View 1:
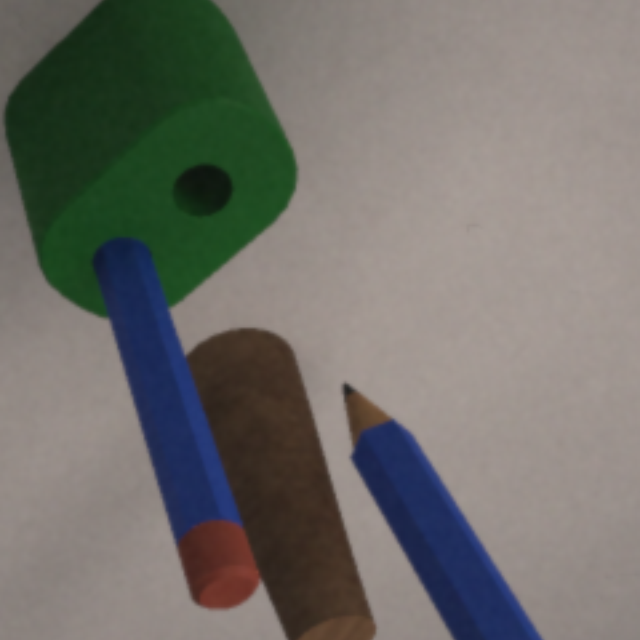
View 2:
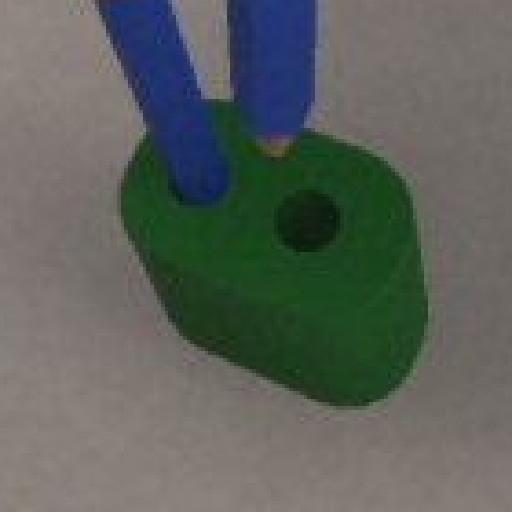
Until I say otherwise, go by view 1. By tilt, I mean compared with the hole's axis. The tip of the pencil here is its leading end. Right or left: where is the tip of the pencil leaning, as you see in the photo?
left
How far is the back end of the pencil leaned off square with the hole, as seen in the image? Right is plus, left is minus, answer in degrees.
5°
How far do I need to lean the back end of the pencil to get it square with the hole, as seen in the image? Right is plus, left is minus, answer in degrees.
-5°
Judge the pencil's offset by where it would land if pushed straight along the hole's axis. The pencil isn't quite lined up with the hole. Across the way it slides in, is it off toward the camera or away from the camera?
away
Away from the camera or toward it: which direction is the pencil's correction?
Toward the camera.
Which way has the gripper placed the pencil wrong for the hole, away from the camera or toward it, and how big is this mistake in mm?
Away from the camera, 7 mm.
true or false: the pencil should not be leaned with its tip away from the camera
true
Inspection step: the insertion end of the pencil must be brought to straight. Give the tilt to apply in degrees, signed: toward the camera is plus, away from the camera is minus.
5°
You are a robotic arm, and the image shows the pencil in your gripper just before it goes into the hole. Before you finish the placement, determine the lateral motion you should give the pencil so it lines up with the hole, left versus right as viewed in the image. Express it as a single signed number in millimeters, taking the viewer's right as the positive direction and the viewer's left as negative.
-9 mm
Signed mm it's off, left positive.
-9 mm
